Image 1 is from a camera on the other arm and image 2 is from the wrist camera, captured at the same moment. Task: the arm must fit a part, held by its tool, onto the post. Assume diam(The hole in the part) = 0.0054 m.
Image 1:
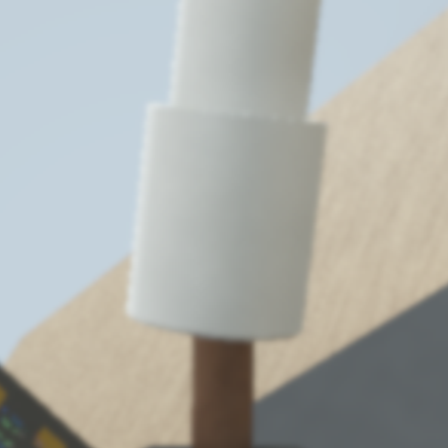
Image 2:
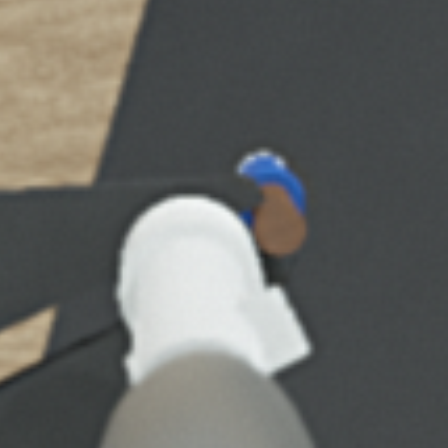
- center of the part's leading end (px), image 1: (214, 323)
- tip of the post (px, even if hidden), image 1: (223, 313)
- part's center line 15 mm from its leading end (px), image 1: (237, 121)
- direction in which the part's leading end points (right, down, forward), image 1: [-0.10, 0.98, 0.18]
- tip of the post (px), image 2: (279, 228)
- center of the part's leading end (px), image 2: (188, 263)
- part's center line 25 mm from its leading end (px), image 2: (193, 312)
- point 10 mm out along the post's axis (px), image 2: (281, 234)
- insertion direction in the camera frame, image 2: [0.06, -0.10, 0.99]
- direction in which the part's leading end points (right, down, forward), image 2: [0.02, -0.19, 0.98]
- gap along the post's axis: 0.8 mm
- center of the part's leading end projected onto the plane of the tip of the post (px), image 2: (189, 263)
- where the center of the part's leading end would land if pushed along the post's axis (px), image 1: (214, 333)

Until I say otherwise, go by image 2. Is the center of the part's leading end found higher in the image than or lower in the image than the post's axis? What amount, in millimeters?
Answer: lower, 3.4 mm

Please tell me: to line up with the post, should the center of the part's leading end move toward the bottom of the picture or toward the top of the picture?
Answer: up

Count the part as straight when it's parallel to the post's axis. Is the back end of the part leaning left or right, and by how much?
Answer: Right, 2°

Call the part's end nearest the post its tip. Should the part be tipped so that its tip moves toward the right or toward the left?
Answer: Its tip should move toward the right.

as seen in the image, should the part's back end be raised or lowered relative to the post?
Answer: it should be raised.

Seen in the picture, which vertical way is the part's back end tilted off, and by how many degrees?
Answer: Down, 5°
